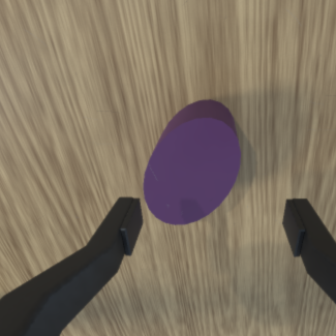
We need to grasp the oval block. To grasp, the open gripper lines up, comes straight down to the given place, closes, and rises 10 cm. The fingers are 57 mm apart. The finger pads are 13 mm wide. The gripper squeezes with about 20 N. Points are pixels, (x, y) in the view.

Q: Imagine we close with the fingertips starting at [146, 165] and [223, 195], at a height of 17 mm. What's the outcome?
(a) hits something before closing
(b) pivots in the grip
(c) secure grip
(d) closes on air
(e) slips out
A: c
